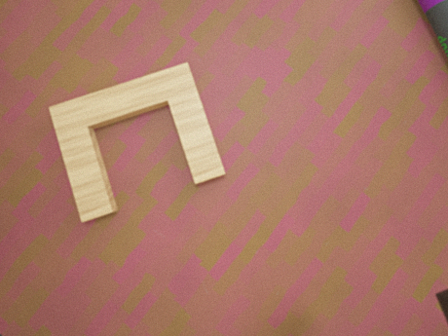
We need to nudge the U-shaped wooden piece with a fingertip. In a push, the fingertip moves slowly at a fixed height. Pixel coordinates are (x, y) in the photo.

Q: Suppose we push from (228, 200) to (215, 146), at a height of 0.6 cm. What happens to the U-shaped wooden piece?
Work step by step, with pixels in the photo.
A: In the photo, it goes mostly up.
The center of mass is at (134, 130).
The push's line passes right of the center of mass.
Pushing up, right of the center of mass, turns it counterclockwise.
Answer: It slides, and turns counterclockwise by about 15° (seen from above).
